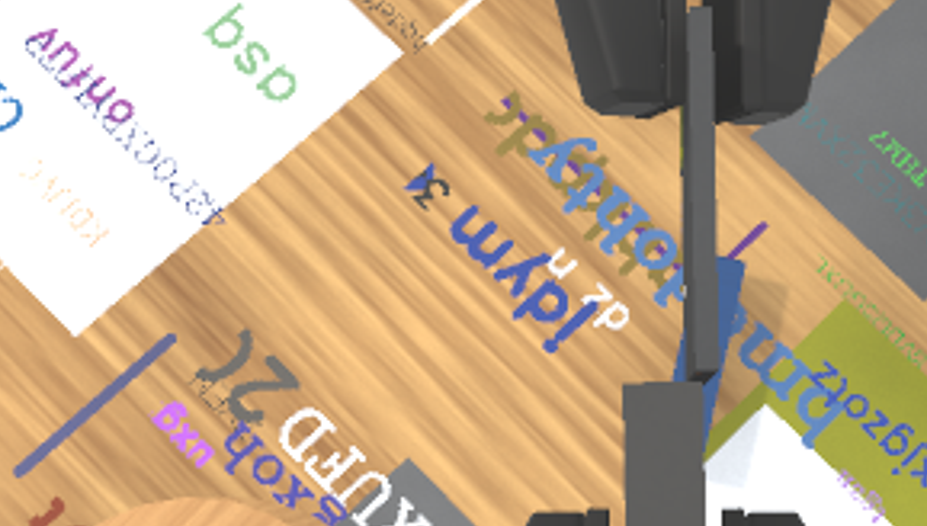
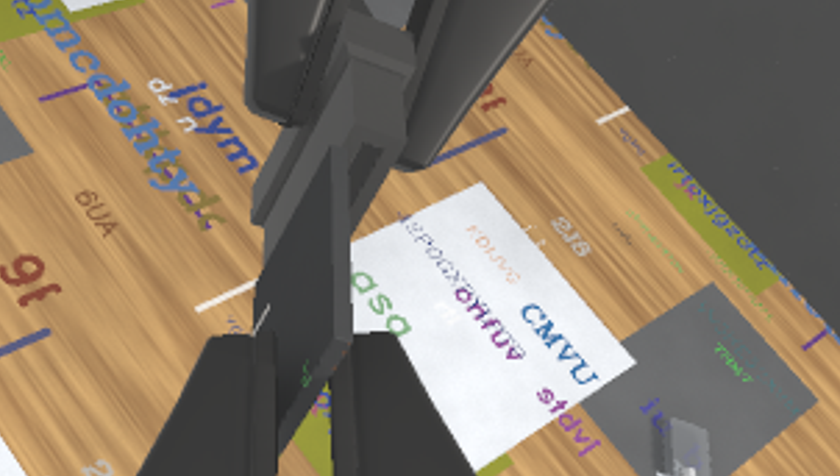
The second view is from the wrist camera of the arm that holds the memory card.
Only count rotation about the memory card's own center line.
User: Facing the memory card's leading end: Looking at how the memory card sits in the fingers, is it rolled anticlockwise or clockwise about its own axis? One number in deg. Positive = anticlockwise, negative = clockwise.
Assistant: +24

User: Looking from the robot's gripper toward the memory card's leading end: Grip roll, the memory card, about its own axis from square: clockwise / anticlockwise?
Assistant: Clockwise

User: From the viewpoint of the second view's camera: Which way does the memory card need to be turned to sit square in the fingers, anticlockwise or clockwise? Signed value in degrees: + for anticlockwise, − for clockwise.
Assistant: +24
